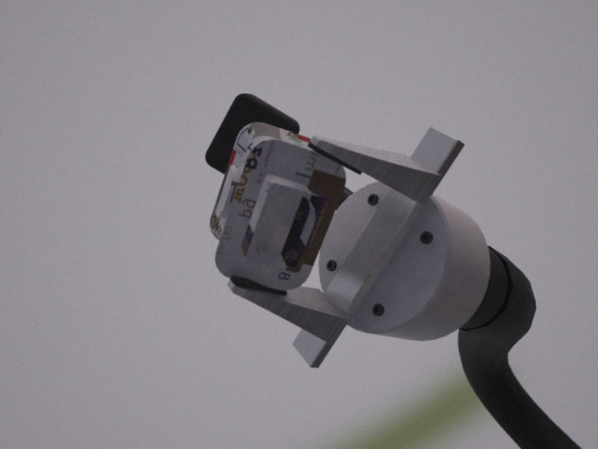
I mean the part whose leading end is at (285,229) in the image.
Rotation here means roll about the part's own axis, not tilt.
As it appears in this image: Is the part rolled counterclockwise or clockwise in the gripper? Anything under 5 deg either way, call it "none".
counterclockwise

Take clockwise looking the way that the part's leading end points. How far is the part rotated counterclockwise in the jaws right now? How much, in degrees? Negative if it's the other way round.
-11
